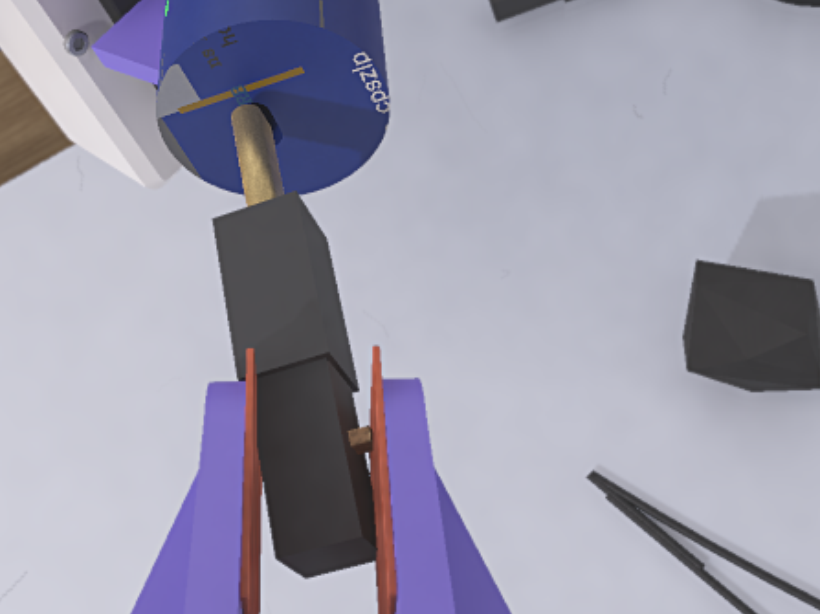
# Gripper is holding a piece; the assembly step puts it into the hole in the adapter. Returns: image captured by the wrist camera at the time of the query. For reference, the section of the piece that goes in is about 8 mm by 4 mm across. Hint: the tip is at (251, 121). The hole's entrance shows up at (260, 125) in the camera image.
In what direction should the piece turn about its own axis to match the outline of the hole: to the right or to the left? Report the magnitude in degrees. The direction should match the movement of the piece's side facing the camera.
Left, 2°
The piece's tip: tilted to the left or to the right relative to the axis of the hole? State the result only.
Left
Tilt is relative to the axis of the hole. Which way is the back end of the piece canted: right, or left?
It's canted right.
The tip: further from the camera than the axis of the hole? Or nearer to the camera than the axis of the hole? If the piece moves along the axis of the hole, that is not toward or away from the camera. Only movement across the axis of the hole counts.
Nearer
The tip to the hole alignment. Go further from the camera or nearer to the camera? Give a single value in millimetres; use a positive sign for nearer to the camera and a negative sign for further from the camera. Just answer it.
-3
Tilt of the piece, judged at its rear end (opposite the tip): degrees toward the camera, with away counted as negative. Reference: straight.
-10°
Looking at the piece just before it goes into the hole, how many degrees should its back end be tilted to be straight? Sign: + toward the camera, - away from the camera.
+10°
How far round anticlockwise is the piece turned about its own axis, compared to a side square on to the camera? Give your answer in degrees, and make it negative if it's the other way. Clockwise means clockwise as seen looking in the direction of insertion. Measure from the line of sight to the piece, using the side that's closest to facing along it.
+14
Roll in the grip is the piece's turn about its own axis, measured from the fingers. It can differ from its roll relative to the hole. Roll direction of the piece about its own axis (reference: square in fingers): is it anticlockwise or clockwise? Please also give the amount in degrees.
Anticlockwise, 17°
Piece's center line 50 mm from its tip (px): (317, 478)
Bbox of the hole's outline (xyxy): [238, 102, 282, 147]
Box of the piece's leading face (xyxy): [230, 103, 271, 138]
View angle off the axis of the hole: 42°
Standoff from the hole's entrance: 2 mm
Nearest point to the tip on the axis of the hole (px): (260, 137)
